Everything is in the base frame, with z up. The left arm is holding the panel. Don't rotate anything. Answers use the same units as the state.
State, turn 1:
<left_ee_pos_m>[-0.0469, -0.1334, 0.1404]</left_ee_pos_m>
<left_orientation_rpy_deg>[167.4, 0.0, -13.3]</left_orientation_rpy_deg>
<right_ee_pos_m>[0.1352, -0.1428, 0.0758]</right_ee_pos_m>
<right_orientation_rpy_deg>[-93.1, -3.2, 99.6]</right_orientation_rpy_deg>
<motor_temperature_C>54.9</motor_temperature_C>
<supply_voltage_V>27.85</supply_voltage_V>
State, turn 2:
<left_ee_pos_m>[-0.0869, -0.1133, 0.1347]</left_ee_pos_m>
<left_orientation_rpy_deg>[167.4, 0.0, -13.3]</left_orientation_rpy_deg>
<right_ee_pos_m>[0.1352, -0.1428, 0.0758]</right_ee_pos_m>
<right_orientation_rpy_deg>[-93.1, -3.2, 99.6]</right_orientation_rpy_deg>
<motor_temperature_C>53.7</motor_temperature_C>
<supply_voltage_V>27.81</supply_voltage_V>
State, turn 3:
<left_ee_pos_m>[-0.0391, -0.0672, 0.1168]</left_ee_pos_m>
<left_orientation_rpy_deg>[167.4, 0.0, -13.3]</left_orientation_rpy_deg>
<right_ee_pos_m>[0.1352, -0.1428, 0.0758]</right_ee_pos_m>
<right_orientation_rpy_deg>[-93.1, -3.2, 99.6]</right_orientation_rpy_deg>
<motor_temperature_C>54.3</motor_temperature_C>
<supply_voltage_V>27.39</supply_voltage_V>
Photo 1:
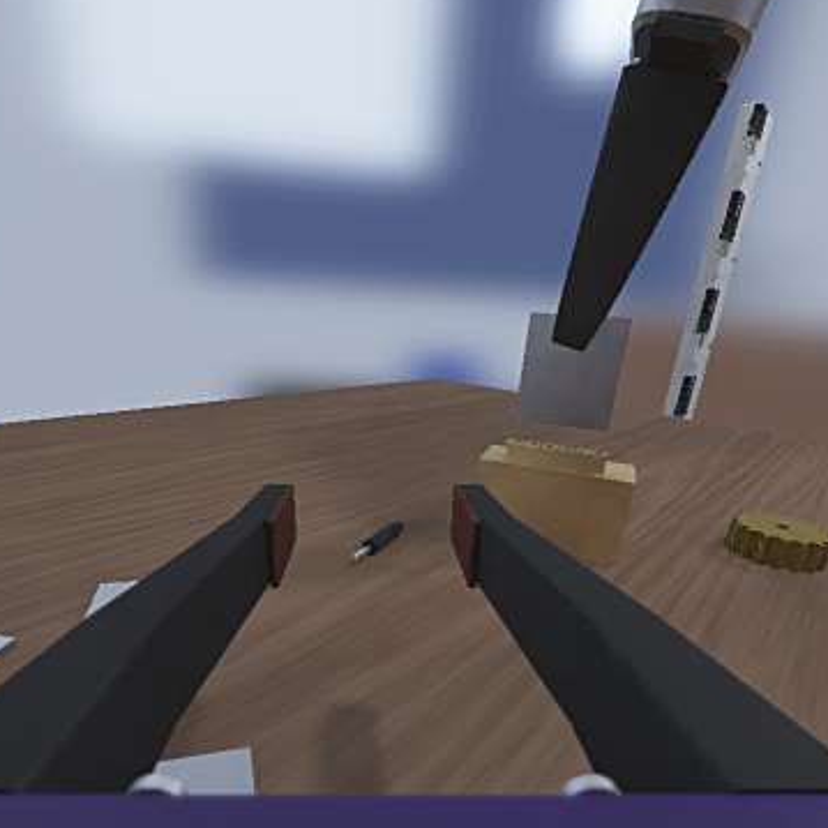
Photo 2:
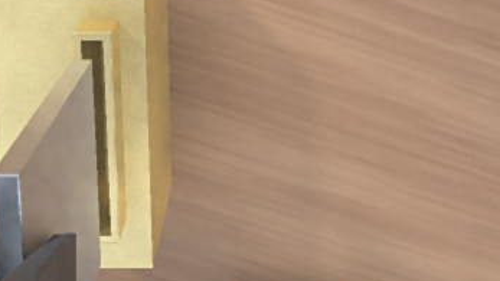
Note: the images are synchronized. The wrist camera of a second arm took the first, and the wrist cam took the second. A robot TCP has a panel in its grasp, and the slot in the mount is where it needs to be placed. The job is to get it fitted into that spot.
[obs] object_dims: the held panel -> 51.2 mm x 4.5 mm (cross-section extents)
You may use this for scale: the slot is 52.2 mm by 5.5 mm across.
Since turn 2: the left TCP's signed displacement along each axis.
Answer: [0.0478, 0.0461, -0.0179]

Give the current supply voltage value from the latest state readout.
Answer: 27.39 V

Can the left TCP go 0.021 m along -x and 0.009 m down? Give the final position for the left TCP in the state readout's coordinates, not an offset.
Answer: [-0.0601, -0.0672, 0.1078]
